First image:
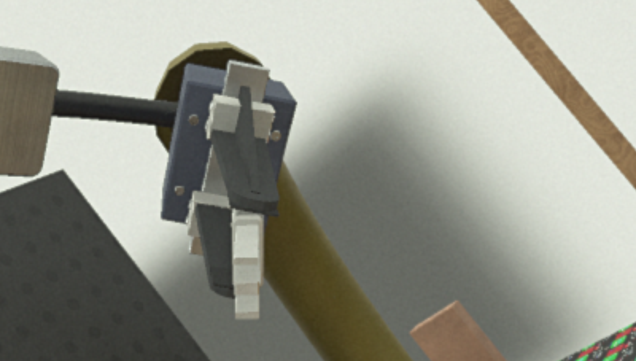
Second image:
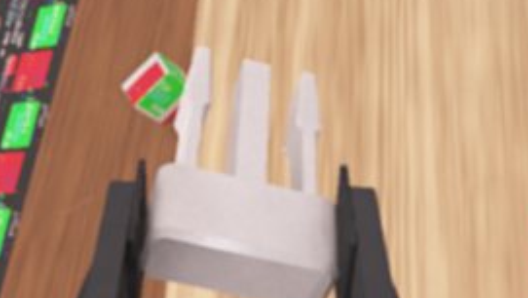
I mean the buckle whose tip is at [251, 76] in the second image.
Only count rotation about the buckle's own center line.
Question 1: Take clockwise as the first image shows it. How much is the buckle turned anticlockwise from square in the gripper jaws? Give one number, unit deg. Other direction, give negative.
+14
